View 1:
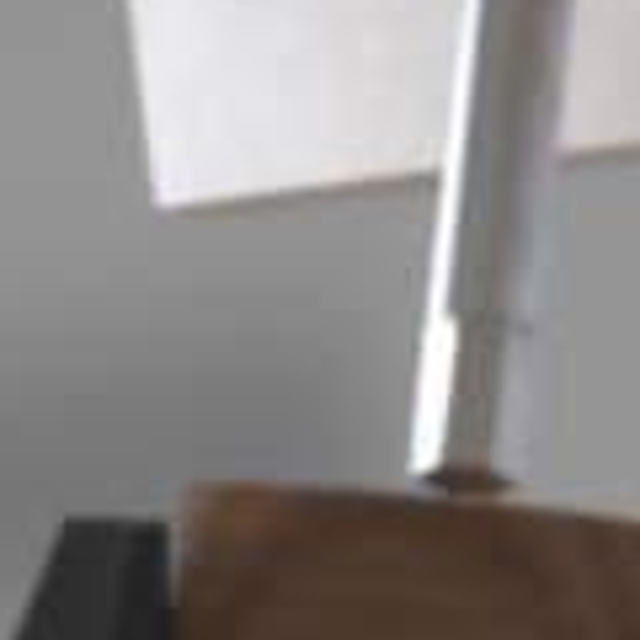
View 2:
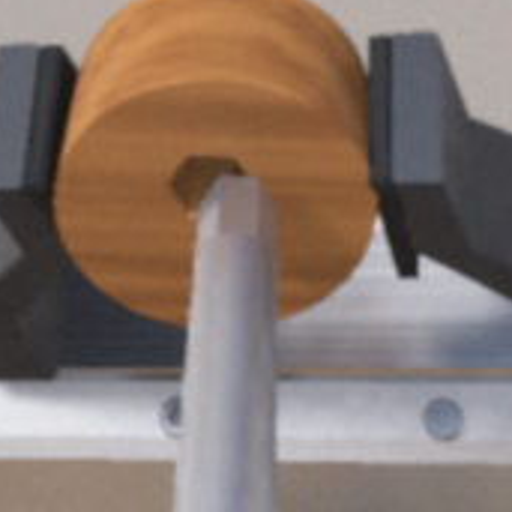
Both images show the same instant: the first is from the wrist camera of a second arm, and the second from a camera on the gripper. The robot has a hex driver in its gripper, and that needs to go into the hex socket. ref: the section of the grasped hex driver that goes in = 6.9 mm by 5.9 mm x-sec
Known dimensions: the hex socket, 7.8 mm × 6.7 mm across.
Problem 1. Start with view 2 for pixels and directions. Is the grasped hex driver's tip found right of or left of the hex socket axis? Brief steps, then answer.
Tip at (238, 203), hex socket at (210, 188)
Gap along the axis ≈ 1.9 mm
Pushed straight in, it lands at (239, 189)
Its miss has a component of 28.5 px right
Scale that way ≈ 11.03 px/mm
Offset = 28.5 / 11.03 = 2.6 mm
Answer: right
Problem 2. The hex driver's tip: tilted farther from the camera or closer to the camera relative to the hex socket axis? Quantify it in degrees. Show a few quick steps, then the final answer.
If it were straight, the hex driver would be seen about 42° from end-on
It's seen about 31° from end-on
Its rear end leans 42 - 31 = 11° closer to the camera, so its tip points farther from the camera
Answer: farther, 11°
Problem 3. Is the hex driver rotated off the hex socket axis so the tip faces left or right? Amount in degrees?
0°
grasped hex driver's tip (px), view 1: (466, 485)
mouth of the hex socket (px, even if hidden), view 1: (422, 512)
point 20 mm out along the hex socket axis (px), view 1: (451, 194)
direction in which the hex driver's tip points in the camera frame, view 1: [-0.13, 0.96, -0.25]
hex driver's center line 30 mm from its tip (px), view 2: (228, 431)
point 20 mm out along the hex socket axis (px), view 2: (197, 362)
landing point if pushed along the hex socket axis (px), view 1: (464, 515)
